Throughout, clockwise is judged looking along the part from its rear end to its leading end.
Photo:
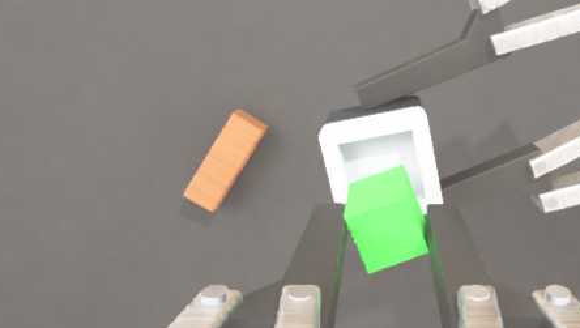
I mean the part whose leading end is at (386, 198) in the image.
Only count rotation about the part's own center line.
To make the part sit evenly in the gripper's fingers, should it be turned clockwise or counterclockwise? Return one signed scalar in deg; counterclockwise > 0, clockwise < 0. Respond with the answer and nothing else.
-22
